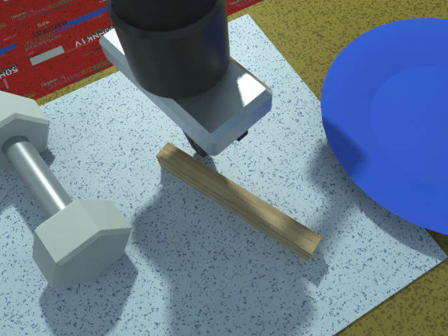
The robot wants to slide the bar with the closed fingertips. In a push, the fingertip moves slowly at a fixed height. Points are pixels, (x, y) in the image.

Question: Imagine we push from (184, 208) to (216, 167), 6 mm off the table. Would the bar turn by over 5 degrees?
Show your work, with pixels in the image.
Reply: In the image, it goes mostly up.
The center of mass is at (235, 199).
The push's line passes left of the center of mass.
Pushing up, left of the center of mass, turns it clockwise.
Answer: Yes
